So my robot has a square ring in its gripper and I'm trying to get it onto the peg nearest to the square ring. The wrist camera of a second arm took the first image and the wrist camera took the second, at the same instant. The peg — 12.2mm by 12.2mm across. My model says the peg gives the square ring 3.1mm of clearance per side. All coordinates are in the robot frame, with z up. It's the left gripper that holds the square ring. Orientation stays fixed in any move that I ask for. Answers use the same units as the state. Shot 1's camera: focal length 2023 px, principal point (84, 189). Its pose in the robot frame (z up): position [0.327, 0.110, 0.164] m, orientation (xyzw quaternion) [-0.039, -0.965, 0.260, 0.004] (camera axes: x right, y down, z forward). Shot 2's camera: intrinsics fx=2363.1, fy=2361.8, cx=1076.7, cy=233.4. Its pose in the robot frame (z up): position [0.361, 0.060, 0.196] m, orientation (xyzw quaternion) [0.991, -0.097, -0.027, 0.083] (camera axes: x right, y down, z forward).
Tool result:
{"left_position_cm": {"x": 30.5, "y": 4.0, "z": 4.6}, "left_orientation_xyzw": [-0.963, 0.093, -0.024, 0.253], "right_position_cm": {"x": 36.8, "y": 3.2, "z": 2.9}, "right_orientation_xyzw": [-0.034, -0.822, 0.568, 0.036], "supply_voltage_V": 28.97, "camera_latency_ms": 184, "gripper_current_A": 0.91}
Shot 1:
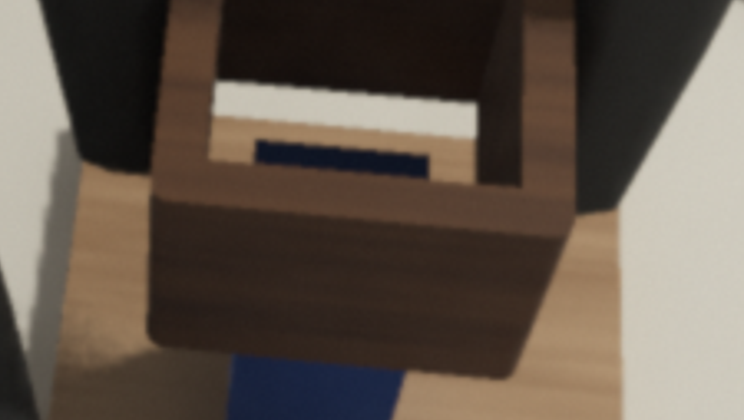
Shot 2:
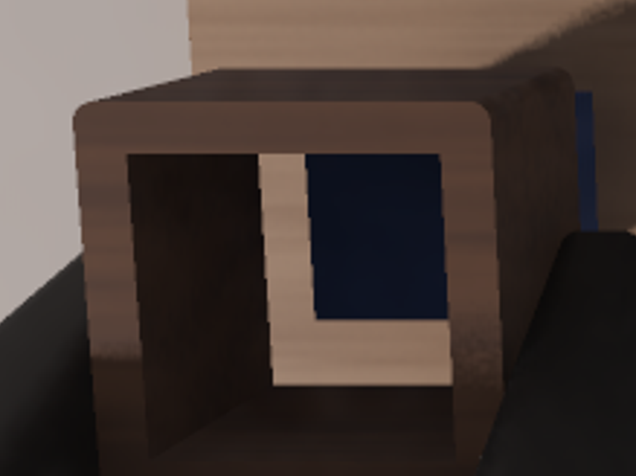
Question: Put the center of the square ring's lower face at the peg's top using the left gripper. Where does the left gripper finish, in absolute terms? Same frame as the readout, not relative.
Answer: {"x": 30.5, "y": 4.1, "z": 4.6}
